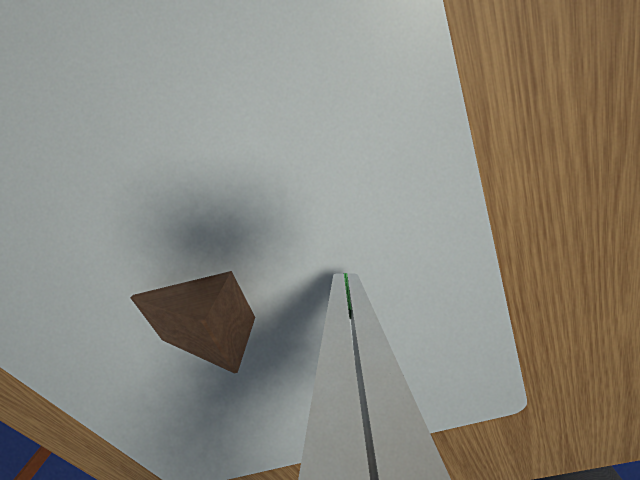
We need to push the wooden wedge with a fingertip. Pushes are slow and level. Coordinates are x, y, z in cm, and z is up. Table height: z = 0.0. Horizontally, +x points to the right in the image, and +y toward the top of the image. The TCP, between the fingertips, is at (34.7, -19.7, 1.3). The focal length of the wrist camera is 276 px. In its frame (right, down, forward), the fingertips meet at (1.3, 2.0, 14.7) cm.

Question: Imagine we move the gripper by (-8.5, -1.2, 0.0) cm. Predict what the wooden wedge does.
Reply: It slides, and turns counterclockwise by about 35° (seen from above).
